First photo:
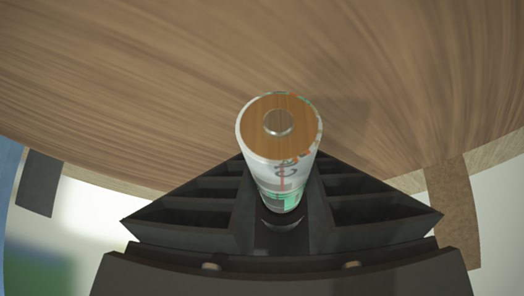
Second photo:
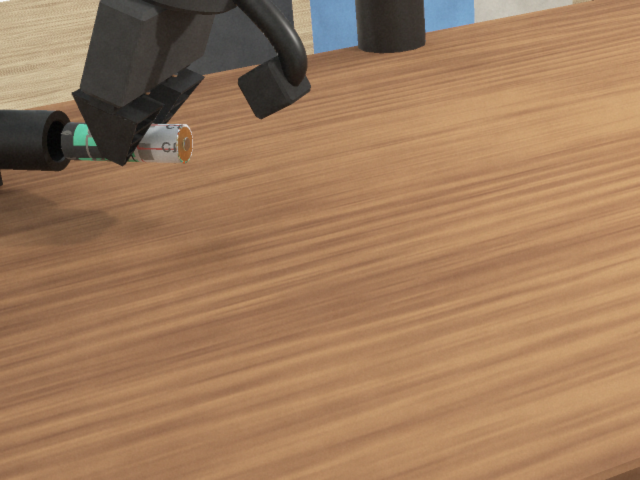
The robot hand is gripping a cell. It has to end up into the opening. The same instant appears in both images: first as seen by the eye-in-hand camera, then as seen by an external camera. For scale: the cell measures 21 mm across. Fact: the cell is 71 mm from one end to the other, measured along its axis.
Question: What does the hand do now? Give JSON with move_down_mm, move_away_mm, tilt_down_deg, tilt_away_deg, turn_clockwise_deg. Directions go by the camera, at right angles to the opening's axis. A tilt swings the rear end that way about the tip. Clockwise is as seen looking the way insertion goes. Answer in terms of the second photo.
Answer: {"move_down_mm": 0.1, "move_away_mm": 0.2, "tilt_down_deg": 0, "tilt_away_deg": 0, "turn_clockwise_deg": 0}
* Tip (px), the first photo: (281, 194)
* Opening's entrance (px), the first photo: (281, 197)
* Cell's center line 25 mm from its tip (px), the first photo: (281, 180)
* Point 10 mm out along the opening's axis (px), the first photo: (281, 192)
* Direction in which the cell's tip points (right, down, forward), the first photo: [0.10, 0.44, 0.89]
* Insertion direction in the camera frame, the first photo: [0.09, 0.44, 0.89]
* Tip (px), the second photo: (70, 141)
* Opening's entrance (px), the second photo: (58, 140)
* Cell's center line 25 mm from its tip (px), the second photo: (110, 142)
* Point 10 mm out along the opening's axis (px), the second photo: (74, 141)
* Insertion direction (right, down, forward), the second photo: [-0.95, -0.05, 0.32]
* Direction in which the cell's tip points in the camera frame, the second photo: [-0.95, -0.05, 0.31]
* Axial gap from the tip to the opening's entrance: 7.6 mm
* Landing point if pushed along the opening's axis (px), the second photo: (58, 140)
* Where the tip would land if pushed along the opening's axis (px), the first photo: (281, 197)
